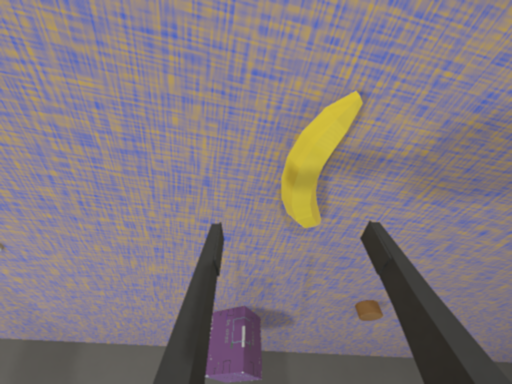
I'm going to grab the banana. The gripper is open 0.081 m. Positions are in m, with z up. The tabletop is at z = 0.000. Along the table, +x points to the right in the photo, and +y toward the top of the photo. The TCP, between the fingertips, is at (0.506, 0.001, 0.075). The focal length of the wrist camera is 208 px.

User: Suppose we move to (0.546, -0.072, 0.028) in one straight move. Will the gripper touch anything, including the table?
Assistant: No.

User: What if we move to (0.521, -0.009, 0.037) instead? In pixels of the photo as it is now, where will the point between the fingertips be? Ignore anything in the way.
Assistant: (303, 198)

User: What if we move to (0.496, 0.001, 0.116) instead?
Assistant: (282, 307)
